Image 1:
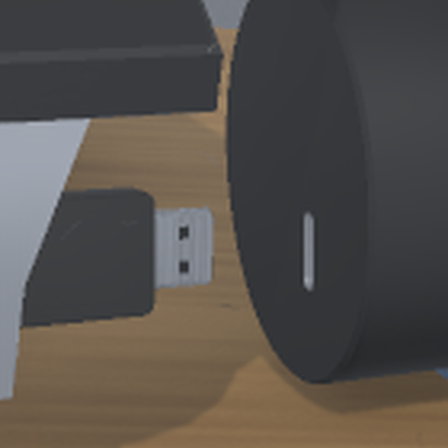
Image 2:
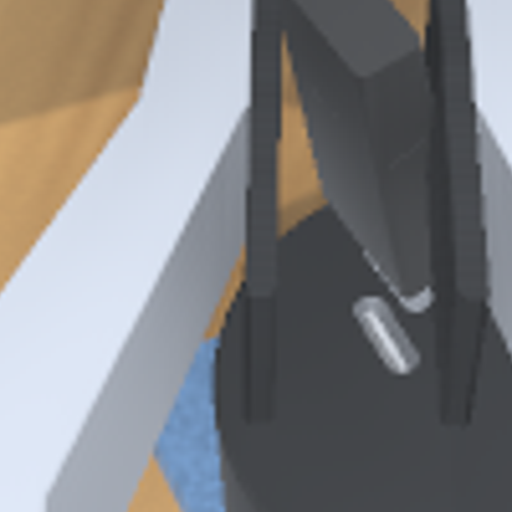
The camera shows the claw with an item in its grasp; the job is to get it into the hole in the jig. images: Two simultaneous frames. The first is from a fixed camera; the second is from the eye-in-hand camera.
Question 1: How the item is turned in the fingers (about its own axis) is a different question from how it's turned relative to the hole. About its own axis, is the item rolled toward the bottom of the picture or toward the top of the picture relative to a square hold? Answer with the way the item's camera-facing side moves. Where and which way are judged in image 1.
up

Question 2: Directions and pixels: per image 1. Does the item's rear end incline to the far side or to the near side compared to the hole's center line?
near side

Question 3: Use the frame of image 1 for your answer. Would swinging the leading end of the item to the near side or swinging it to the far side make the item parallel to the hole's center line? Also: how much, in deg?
10° to the near side

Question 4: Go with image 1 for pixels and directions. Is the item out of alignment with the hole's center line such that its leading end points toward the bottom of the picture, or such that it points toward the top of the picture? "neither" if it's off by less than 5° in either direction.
neither

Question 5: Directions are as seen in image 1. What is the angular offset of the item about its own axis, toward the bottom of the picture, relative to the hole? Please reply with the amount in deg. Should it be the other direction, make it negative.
-5

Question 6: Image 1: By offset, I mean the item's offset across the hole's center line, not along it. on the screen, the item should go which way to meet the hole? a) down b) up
a

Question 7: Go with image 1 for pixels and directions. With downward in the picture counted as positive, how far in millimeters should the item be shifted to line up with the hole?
+1.5 mm
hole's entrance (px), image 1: [308, 251]
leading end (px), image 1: [208, 245]
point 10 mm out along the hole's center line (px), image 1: [214, 259]
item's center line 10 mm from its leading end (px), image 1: [115, 253]
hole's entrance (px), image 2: [386, 334]
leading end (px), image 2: [397, 274]
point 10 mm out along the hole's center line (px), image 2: [387, 265]
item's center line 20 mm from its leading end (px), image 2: [371, 142]
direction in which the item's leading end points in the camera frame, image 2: [0.13, 0.57, 0.81]
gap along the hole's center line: 10.6 mm
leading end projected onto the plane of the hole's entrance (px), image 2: [395, 346]
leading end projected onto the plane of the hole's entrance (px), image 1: [308, 236]
